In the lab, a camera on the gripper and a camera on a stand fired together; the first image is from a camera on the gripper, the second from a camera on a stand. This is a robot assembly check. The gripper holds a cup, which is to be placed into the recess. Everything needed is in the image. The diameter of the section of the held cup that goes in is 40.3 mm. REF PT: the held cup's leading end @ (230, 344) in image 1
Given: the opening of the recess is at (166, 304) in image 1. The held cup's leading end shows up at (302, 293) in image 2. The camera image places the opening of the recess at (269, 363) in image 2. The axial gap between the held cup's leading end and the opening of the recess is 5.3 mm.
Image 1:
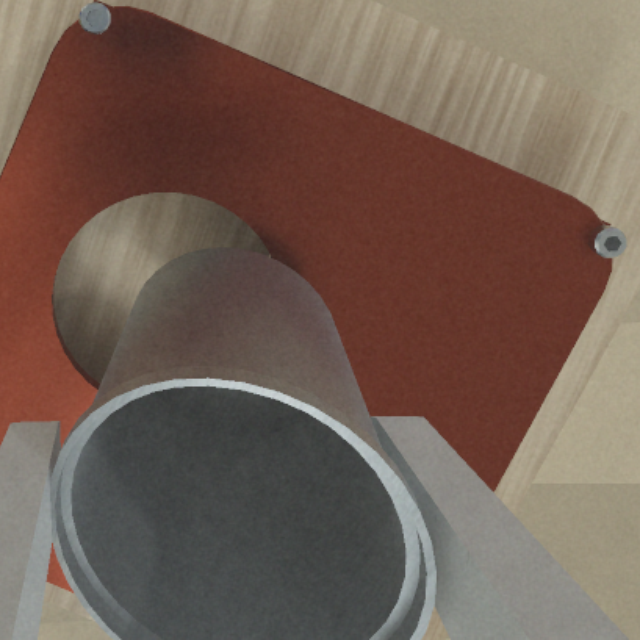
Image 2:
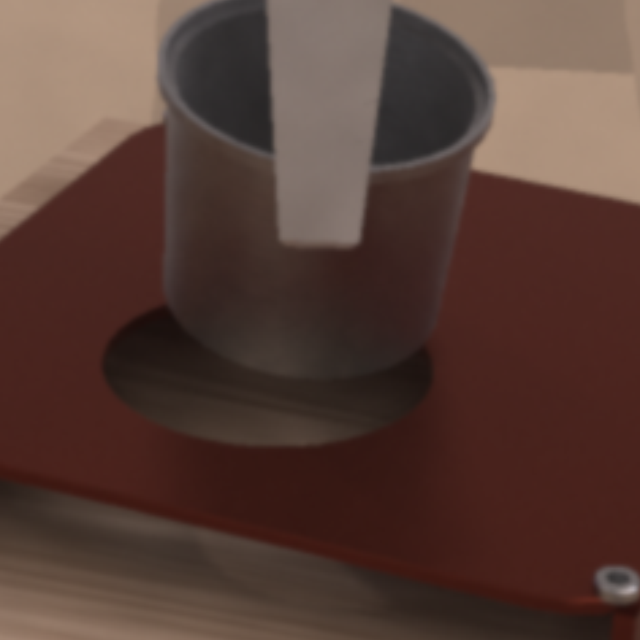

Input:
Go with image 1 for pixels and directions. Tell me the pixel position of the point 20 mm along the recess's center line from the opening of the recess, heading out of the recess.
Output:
(170, 371)

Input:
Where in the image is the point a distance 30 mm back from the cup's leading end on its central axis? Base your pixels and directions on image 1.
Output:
(228, 494)

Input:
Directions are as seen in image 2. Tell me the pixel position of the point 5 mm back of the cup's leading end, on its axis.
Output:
(305, 265)

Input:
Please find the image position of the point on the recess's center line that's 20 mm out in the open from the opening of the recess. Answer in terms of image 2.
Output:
(271, 236)

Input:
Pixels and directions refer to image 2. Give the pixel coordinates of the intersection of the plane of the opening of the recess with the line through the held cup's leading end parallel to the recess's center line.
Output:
(301, 325)

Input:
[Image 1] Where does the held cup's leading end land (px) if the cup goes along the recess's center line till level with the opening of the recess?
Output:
(226, 328)

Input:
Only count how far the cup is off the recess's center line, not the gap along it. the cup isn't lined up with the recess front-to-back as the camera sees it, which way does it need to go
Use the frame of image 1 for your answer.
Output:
forward, toward the camera

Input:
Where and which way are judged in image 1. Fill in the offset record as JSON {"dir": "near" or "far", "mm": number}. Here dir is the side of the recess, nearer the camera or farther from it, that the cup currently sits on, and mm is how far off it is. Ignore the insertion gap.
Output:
{"dir": "far", "mm": 6.8}

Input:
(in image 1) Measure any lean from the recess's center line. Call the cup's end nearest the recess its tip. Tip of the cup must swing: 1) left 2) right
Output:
1

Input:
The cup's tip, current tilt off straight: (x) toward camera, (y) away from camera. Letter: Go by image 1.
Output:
x
